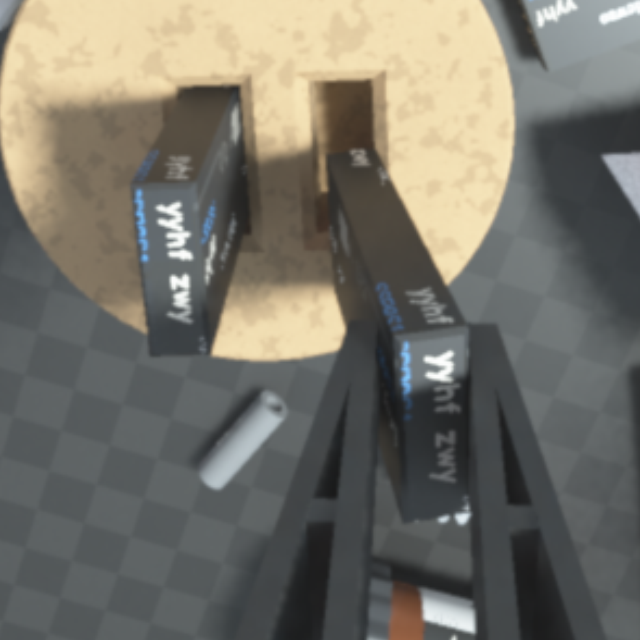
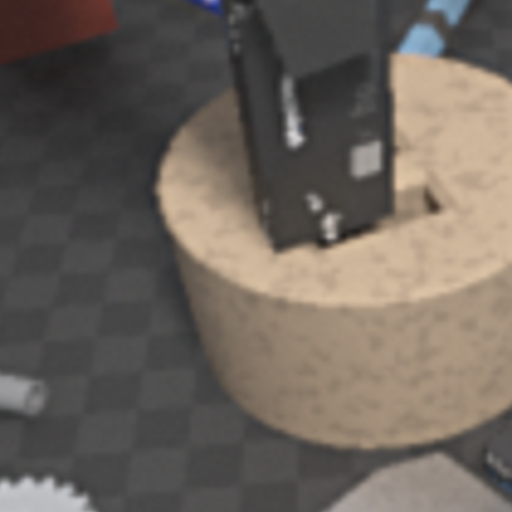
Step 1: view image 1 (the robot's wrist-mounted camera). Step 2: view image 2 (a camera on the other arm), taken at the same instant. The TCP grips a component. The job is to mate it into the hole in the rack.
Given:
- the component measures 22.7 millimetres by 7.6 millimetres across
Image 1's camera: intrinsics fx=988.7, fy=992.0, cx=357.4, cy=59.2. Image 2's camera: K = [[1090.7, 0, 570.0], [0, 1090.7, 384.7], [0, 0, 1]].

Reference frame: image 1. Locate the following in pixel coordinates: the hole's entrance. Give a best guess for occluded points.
(343, 162)

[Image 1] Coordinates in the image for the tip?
(353, 219)

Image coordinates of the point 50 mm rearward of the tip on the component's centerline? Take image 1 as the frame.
(432, 423)

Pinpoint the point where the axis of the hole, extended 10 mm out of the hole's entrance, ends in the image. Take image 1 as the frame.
(342, 188)

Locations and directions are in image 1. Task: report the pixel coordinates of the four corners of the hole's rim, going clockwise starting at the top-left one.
(307, 85), (372, 82), (378, 236), (315, 238)

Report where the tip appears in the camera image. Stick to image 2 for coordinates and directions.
(328, 222)

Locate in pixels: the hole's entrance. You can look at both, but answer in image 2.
(372, 207)

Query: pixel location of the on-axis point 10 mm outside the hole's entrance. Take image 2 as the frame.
(367, 162)

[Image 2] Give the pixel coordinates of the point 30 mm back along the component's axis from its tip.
(316, 94)

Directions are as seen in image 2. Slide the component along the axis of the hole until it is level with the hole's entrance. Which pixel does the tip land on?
(328, 225)

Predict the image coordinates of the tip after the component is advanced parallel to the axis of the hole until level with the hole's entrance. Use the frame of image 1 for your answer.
(353, 217)

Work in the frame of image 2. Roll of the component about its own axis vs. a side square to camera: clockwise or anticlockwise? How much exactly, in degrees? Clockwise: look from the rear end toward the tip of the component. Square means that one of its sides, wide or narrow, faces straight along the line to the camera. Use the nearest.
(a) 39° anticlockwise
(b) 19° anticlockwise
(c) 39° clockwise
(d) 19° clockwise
b

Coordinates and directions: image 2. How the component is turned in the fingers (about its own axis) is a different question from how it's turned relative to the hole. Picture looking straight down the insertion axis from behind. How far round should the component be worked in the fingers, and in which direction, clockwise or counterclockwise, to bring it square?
2° clockwise

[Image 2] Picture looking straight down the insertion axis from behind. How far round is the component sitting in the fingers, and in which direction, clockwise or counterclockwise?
2° counterclockwise

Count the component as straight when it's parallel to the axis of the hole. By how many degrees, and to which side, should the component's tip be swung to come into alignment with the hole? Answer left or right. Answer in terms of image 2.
3 degrees, right

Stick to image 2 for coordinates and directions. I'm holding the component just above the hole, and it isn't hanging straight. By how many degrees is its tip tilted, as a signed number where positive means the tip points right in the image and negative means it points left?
-3°

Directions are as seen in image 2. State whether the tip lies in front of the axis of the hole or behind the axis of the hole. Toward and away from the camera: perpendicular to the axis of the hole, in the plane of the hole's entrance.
in front

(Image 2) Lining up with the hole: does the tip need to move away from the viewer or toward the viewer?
away

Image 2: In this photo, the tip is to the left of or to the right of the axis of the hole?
left

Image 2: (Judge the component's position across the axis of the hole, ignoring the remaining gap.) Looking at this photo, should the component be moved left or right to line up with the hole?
It should be moved right.

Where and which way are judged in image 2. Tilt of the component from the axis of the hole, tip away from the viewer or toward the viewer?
away

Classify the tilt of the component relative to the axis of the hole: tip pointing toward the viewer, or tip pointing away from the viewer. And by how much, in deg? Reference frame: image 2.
away, 10°

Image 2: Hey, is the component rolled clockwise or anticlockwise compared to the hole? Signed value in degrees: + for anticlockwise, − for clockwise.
1

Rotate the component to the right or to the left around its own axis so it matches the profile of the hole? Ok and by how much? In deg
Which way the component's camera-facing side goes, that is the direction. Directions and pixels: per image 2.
left, 1°

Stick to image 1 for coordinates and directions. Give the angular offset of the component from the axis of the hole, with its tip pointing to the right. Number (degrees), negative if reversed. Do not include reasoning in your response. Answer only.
-10
